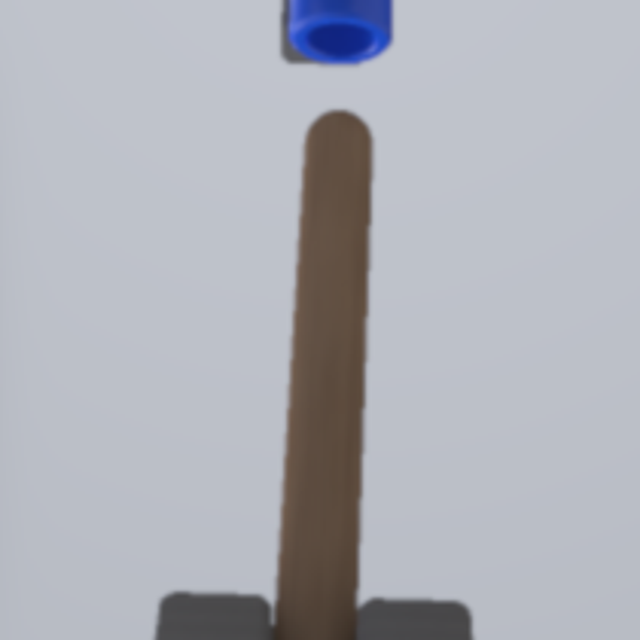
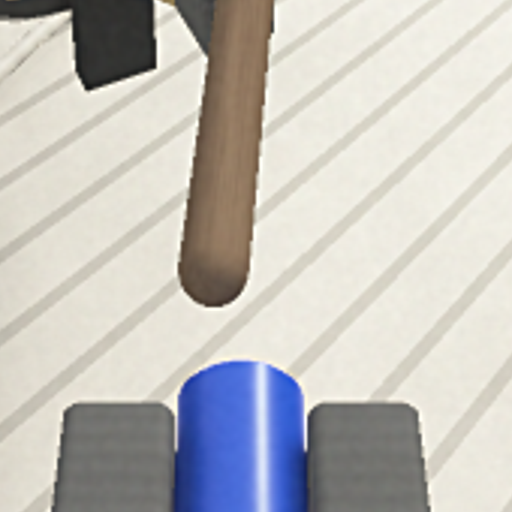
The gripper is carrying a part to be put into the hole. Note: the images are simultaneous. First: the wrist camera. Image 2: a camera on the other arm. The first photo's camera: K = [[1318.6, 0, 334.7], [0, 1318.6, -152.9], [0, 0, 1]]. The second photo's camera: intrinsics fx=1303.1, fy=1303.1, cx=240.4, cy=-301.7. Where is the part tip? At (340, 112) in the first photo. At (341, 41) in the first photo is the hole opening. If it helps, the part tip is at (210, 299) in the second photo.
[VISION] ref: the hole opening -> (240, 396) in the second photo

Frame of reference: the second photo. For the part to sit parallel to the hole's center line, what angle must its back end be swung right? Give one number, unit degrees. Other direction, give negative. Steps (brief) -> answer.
Tip at (210, 299)
30 mm back along its center line: (240, 40)
If it were straight, that would be at (216, 43)
The difference has a component of 24.3 px right
At about 9.67 px/mm, that's 24.3 / 9.67 = 2.5 mm
Its back end leans asin(2.5 / 30) = 5° that way, so its tip points left
Answer: -5
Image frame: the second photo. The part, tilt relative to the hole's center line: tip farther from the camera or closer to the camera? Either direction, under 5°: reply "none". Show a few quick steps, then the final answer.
Tip at (210, 299)
30 mm back along its center line: (240, 40)
If it were straight, that would be at (216, 43)
The difference has a component of 4.9 px closer to the camera
At about 7.28 px/mm, that's 4.9 / 7.28 = 0.7 mm
Its back end leans asin(0.7 / 30) = 1° that way, so its tip points farther from the camera
Answer: none
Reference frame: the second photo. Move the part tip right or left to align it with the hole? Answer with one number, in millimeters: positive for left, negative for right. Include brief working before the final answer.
Tip at (210, 299), hole at (240, 396)
Gap along the axis ≈ 8.6 mm
Pushed straight in, it lands at (207, 397)
Its miss has a component of 33.2 px left
Scale that way ≈ 12.9 px/mm
Offset = 33.2 / 12.9 = 2.6 mm
Answer: -2.6
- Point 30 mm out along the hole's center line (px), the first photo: (332, 370)
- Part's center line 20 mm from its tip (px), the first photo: (329, 347)
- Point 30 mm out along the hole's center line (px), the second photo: (240, 105)
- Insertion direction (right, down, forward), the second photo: [0.00, 0.48, -0.88]
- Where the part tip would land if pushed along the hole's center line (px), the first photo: (342, 28)
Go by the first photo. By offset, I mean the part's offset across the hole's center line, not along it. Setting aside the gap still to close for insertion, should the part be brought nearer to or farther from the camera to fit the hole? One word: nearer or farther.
farther
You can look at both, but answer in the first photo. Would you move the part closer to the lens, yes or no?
No
